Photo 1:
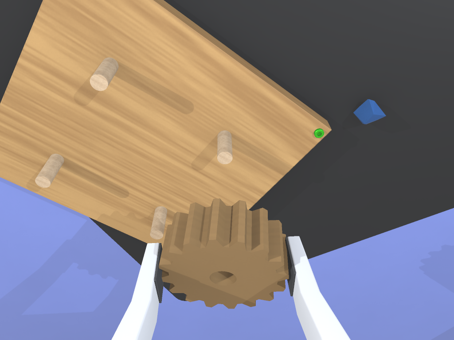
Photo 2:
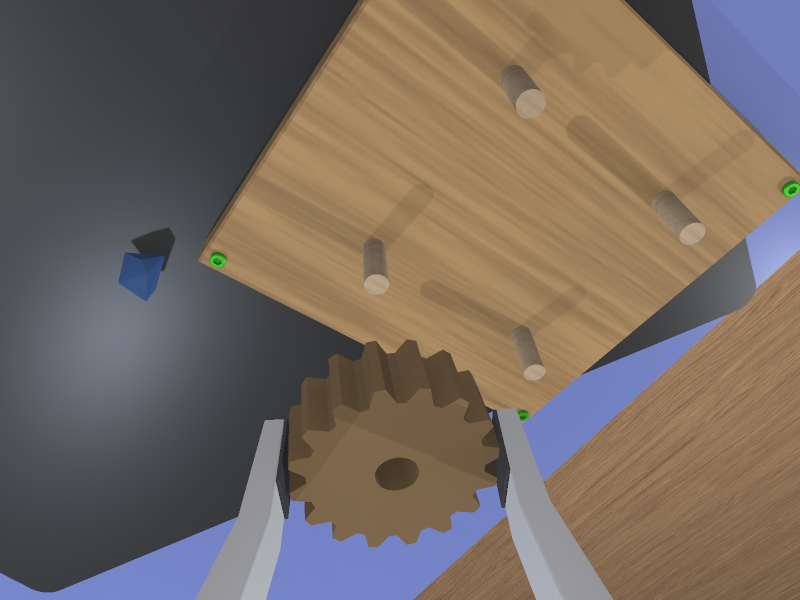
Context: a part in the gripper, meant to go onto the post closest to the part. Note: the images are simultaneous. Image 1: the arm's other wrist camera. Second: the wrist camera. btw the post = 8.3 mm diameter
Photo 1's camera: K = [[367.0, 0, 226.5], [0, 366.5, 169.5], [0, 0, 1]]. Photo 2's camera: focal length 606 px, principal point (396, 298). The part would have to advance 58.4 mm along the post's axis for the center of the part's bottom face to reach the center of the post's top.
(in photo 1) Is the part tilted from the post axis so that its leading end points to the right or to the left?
right
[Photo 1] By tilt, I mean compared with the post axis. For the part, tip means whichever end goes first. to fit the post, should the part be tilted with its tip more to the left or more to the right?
left
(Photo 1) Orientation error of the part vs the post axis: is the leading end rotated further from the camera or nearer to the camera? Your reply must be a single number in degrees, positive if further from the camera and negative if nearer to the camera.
-7
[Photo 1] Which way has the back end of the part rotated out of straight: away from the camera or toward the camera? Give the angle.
Away from the camera, 7°
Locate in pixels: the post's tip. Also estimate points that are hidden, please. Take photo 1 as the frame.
(224, 158)
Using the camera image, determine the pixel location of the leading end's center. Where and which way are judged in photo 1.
(225, 238)
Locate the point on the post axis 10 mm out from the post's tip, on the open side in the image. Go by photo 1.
(225, 169)
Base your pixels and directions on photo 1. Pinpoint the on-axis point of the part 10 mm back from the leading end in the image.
(224, 259)
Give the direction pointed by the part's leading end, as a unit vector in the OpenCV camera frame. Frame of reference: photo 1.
[0.06, -0.69, 0.72]
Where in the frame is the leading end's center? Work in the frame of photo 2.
(386, 420)
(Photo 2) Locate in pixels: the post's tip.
(376, 284)
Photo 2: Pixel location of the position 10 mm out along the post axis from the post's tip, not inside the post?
(377, 303)
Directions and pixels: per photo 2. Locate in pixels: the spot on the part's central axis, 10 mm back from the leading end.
(392, 448)
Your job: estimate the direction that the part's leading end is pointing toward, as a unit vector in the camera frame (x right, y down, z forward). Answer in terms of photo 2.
[-0.14, -0.49, 0.86]
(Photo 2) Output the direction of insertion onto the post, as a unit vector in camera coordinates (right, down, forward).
[-0.07, -0.60, 0.80]
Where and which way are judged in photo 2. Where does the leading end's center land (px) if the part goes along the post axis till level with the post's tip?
(377, 285)
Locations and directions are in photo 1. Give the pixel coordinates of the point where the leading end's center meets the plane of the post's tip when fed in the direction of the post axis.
(224, 157)
